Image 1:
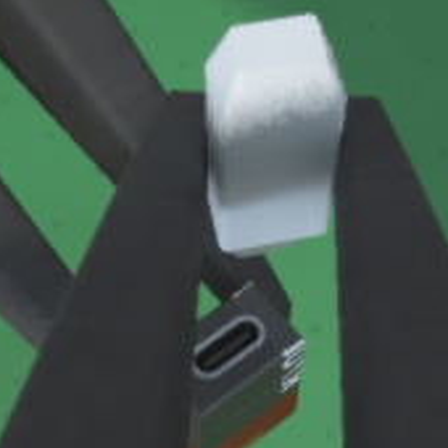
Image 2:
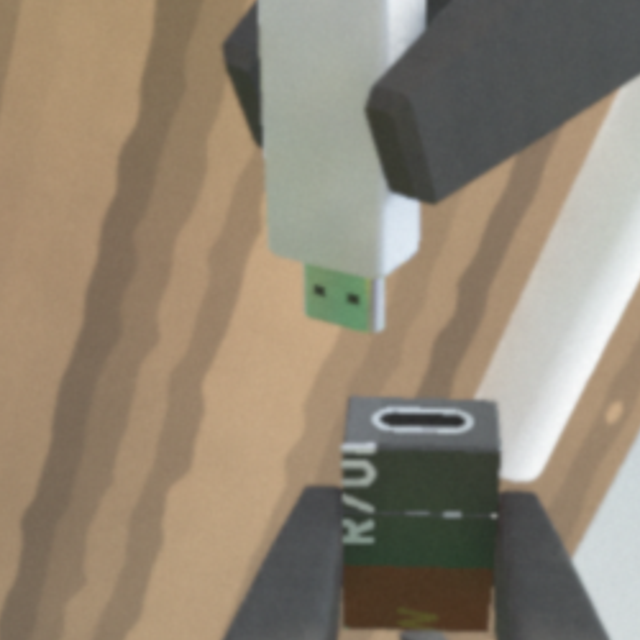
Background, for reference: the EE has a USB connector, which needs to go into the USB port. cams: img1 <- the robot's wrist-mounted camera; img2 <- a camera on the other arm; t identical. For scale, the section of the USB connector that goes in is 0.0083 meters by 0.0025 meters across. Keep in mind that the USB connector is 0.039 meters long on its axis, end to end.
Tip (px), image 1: (266, 244)
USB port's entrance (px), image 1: (227, 346)
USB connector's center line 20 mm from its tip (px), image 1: (271, 152)
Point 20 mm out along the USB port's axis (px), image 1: (227, 271)
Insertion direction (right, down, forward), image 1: [-0.04, 0.56, 0.83]
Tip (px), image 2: (343, 321)
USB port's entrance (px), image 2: (422, 420)
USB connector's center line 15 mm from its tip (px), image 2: (342, 169)
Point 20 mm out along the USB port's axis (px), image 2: (429, 237)
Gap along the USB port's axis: 12 mm
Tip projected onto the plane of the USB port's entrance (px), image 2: (343, 433)
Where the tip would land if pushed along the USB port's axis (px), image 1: (263, 291)
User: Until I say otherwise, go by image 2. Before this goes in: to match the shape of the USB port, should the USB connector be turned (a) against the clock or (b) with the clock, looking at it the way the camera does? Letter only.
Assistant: a
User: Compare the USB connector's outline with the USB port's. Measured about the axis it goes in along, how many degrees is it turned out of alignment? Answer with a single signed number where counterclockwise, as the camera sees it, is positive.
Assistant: -26 degrees
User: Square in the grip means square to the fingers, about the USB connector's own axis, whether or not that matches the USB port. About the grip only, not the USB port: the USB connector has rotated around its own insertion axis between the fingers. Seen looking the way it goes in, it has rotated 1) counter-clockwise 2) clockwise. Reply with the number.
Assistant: 1
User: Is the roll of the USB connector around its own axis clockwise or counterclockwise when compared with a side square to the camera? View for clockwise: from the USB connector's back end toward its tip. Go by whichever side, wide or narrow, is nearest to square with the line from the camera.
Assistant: Clockwise
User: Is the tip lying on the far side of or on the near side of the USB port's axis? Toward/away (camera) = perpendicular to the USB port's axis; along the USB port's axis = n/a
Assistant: Near side
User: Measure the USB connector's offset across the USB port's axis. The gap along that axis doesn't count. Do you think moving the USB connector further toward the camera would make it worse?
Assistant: Yes
